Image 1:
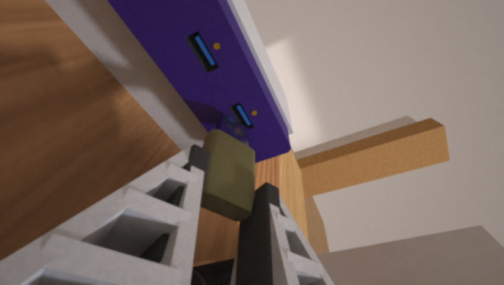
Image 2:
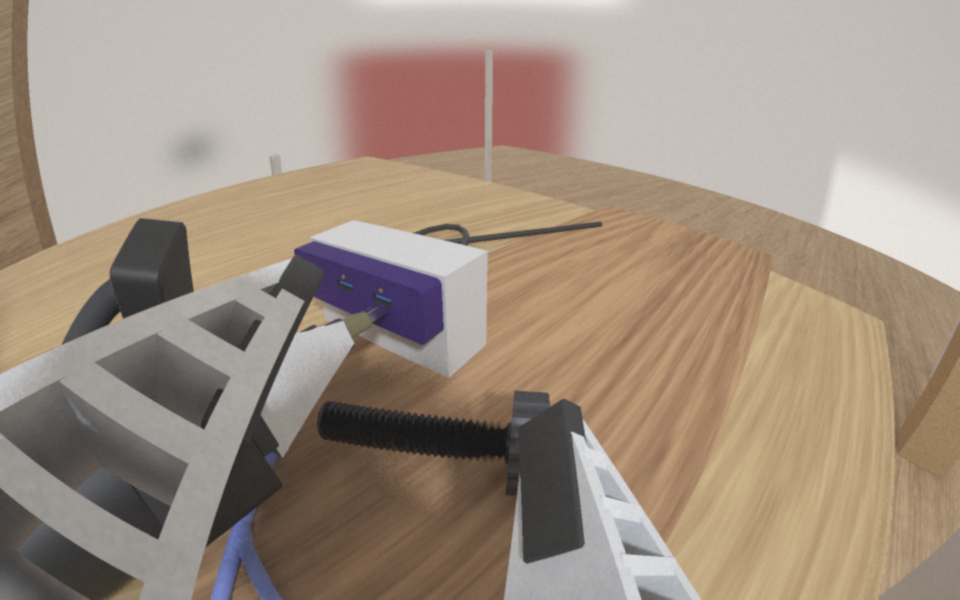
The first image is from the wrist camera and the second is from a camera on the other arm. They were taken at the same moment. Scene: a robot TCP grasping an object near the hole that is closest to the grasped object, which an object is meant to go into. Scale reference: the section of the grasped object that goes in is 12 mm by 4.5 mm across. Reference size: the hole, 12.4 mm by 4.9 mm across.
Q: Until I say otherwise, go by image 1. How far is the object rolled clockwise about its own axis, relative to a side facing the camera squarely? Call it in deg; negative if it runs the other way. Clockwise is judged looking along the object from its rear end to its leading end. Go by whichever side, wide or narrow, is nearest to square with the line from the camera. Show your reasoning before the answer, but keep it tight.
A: Across its leading end, its midline runs from x=220, y=116 to x=246, y=132
Square to the camera, that would run from x=217, y=122 to x=249, y=127
So it's rolled about 28° clockwise
So: +28
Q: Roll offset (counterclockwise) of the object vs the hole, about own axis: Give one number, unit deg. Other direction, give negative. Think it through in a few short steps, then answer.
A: Across its leading end, its midline runs from x=220, y=116 to x=246, y=132
Matched to the hole, that would run from x=225, y=112 to x=240, y=136
So it's rolled about 27° counterclockwise
So: +27
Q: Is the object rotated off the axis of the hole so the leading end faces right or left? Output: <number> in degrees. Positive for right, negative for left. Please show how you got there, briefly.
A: Leading end at x=233, y=124
30 mm back along its center line: x=224, y=187
If it were straight, that would be at x=224, y=187
The difference has a component of 0.0 px right
At about 3.61 px/mm, that's 0.0 / 3.61 = 0.0 mm
Its rear end leans asin(0.0 / 30) = 0° that way
So: 0
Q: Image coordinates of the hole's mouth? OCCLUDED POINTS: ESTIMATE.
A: x=241, y=117
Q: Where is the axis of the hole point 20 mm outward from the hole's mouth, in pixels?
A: x=238, y=152
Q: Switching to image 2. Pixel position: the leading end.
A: x=378, y=309
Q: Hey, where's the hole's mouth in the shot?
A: x=382, y=300
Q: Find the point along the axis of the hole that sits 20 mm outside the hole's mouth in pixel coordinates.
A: x=350, y=319
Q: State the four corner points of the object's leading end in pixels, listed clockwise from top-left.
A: x=369, y=307, x=384, y=303, x=388, y=312, x=373, y=315
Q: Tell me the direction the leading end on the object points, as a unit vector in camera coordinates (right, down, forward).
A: [0.54, -0.41, 0.74]
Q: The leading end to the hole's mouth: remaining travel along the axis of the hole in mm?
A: 2.9 mm
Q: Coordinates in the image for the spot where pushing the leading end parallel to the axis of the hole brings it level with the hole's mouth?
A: x=383, y=306
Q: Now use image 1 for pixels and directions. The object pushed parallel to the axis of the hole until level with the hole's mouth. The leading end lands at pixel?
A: x=234, y=120
